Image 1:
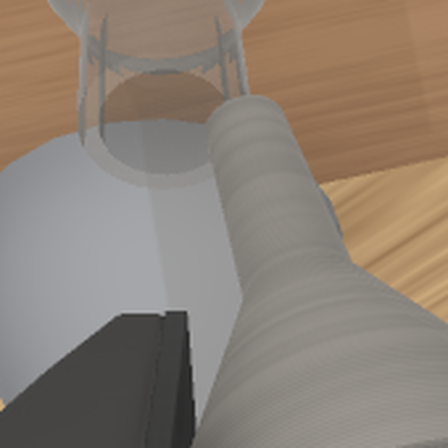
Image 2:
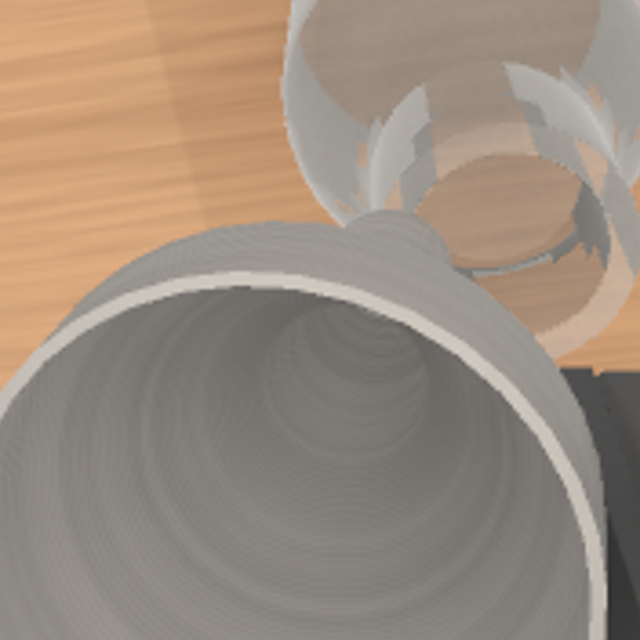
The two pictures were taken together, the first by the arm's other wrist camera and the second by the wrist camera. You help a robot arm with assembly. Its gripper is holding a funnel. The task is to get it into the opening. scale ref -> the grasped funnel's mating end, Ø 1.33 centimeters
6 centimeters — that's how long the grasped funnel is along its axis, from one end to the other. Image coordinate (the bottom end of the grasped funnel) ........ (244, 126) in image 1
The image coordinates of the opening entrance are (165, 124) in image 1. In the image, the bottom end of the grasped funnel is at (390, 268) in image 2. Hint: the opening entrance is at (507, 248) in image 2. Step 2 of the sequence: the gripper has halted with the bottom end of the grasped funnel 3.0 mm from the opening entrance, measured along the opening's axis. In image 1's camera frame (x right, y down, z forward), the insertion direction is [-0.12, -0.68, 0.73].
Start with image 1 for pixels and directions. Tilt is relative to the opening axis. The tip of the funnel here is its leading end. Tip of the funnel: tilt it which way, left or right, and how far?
8° to the right
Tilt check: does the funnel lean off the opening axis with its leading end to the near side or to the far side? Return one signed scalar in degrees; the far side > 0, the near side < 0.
-4
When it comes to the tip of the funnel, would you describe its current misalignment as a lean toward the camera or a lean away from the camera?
Toward
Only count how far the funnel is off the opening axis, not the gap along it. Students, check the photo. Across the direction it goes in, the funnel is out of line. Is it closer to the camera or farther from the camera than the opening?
Closer
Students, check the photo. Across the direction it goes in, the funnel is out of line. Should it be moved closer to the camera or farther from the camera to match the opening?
Farther
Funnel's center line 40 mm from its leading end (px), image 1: (329, 373)
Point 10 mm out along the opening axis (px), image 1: (168, 173)
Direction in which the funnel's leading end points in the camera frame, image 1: [-0.26, -0.71, 0.66]
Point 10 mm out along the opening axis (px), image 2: (518, 290)
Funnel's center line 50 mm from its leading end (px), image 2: (296, 508)
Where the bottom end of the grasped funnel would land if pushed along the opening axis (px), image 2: (389, 256)
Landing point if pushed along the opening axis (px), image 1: (243, 112)
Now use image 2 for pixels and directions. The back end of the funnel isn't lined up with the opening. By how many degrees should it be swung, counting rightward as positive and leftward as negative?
+7°
